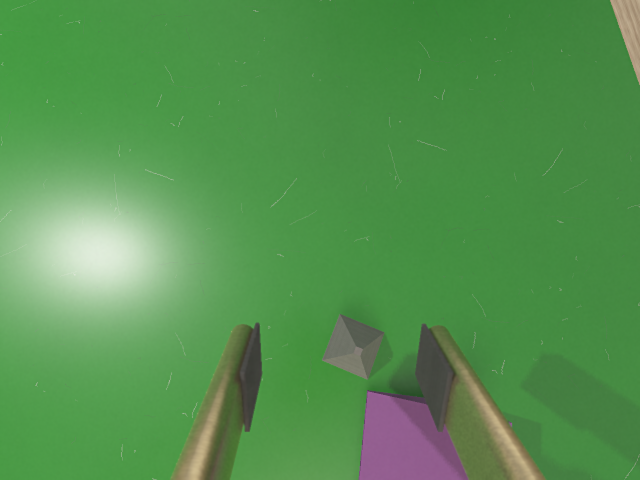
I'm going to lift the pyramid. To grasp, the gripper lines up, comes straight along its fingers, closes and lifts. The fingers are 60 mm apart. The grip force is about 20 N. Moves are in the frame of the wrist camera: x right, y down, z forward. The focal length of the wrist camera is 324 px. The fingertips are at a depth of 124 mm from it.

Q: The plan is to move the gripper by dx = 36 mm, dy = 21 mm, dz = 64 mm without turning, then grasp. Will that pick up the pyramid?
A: No

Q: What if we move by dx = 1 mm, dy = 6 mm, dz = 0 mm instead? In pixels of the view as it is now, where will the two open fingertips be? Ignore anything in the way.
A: (262, 364) and (419, 364)

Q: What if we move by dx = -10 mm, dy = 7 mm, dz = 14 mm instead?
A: (243, 353) and (385, 353)
